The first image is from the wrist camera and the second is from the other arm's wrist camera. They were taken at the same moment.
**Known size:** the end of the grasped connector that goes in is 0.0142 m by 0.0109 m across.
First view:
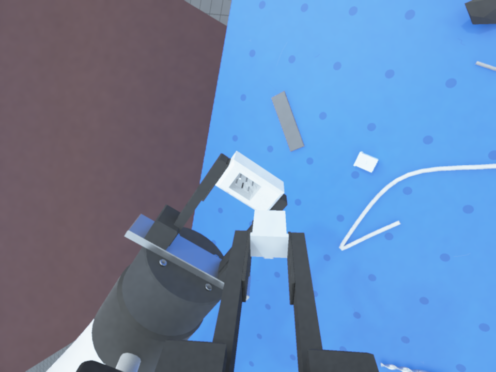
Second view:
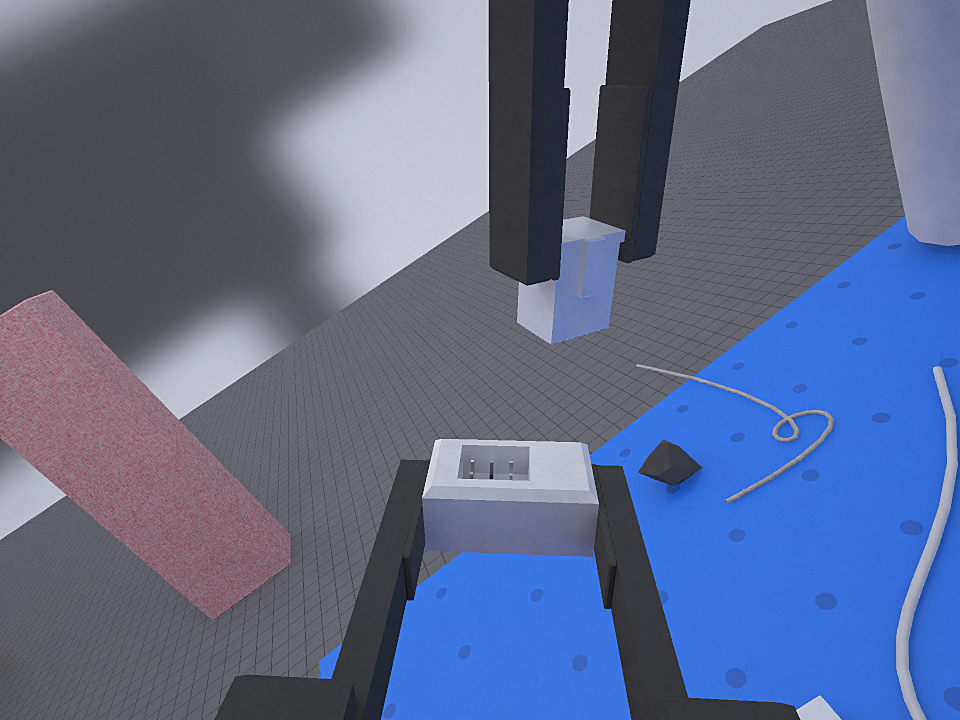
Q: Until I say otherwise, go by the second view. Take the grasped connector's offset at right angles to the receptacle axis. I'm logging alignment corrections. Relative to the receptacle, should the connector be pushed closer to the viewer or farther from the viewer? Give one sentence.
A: It should be pushed closer to the viewer.
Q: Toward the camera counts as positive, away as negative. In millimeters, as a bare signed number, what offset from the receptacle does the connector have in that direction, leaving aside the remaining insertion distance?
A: -7
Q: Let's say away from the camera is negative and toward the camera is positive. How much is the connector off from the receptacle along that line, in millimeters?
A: -7 mm
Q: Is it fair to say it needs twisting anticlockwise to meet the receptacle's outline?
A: No
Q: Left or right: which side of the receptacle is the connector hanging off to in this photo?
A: right
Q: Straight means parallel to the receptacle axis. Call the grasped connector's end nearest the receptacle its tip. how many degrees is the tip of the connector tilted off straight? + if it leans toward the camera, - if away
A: -2°
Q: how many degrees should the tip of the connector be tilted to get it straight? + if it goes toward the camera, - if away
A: +2°
